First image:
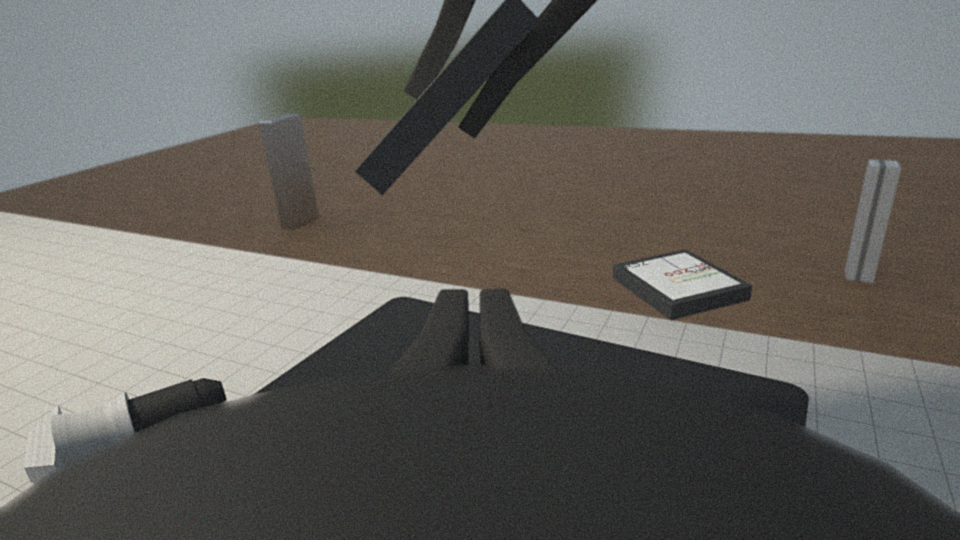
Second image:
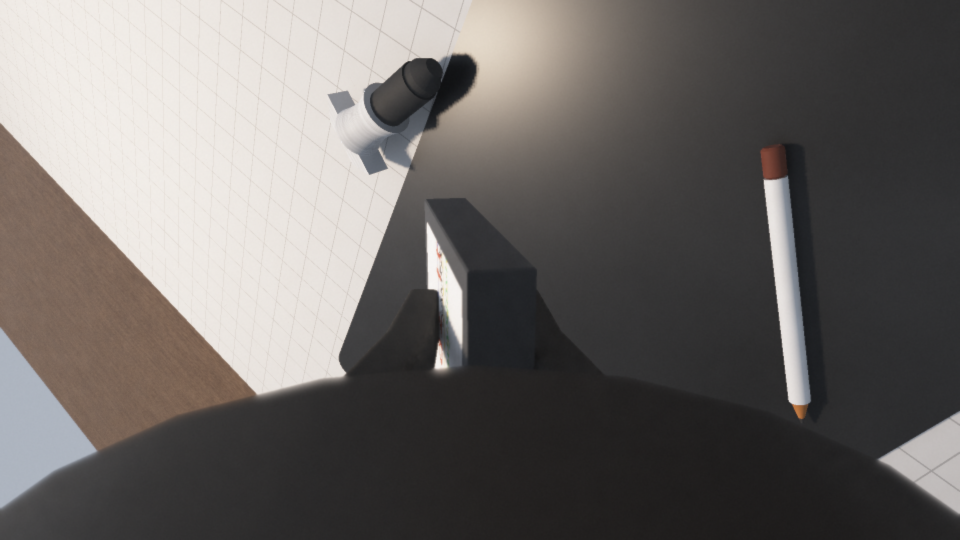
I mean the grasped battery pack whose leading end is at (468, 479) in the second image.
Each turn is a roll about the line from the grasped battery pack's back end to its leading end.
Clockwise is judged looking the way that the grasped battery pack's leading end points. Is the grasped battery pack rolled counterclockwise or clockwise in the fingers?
Counterclockwise
